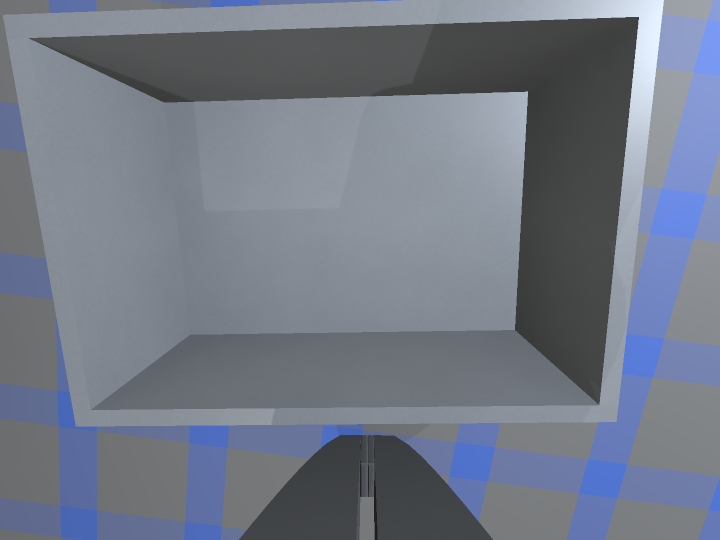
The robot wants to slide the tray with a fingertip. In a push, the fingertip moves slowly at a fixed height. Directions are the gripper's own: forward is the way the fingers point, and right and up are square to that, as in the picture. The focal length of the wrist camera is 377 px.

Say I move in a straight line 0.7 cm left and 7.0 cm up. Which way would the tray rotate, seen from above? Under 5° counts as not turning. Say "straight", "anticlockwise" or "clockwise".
straight
